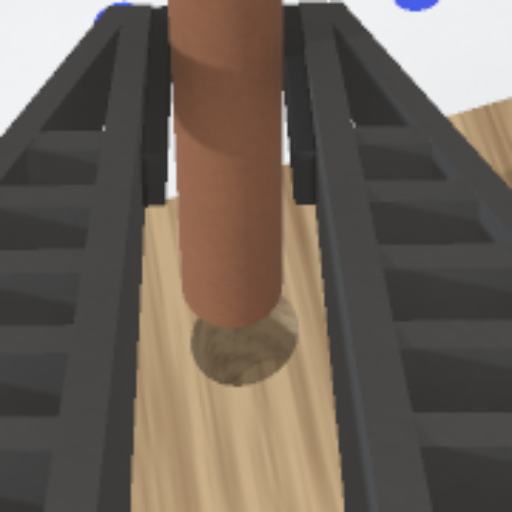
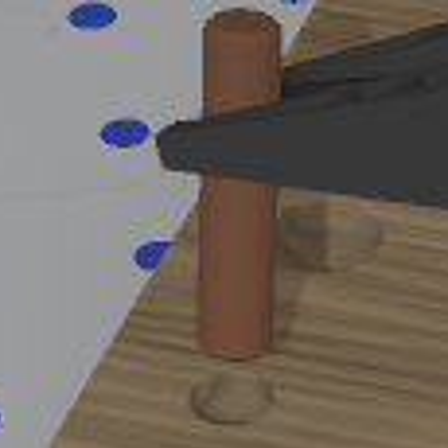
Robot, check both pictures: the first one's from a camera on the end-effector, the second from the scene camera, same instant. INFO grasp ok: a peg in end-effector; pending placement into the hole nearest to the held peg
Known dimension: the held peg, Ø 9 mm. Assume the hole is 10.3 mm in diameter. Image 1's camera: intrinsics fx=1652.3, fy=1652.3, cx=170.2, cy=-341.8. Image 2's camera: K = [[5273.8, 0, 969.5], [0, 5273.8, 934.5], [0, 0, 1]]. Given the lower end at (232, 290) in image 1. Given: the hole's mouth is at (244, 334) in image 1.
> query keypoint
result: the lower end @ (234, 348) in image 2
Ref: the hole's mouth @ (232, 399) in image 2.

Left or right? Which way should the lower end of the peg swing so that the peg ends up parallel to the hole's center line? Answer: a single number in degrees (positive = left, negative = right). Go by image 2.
-6
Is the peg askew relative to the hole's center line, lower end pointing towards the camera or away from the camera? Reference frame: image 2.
towards
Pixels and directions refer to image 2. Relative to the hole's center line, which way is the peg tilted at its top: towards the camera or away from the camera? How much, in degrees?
12° away
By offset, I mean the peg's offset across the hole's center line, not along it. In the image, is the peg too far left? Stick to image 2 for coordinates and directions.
No
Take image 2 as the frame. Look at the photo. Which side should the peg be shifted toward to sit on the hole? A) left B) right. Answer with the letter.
A
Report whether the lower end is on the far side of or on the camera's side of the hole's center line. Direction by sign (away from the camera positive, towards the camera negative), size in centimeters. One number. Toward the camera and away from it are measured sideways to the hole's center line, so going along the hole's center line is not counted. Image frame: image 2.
0.0
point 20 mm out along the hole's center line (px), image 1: (188, 195)
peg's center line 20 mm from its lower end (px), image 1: (228, 134)
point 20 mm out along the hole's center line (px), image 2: (219, 263)
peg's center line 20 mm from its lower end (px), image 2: (238, 192)
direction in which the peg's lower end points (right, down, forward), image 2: [-0.10, 0.85, 0.52]
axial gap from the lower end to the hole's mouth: 0.7 cm
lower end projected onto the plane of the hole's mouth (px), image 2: (238, 397)
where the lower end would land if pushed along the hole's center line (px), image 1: (251, 338)
